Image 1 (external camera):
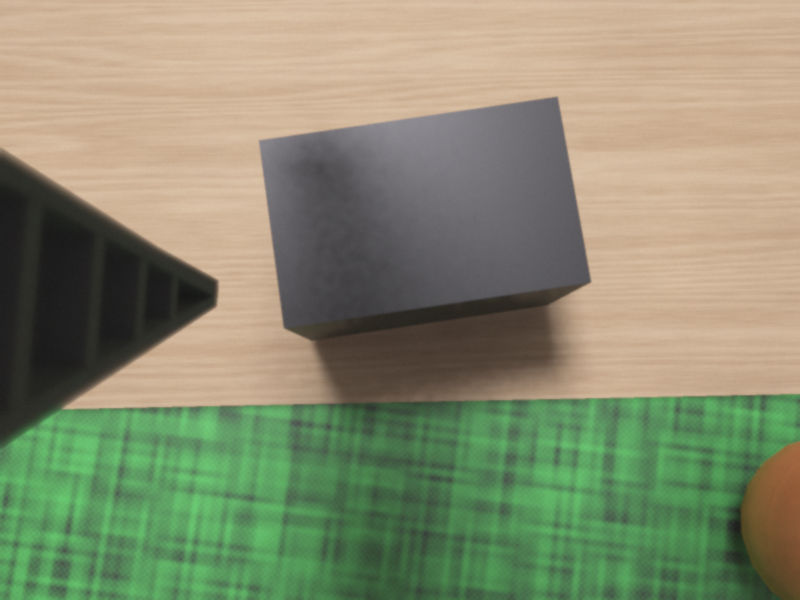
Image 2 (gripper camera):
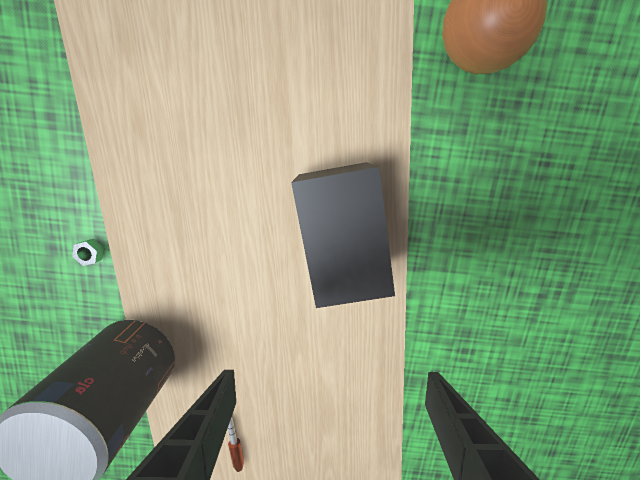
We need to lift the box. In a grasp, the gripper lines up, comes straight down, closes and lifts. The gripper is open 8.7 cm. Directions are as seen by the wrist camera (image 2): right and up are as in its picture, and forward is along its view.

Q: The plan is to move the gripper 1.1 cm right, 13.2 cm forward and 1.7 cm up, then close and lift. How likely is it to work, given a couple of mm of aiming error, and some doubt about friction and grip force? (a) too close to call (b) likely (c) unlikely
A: c

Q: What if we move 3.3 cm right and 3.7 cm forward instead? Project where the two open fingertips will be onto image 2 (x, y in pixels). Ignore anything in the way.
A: (309, 357) and (463, 359)
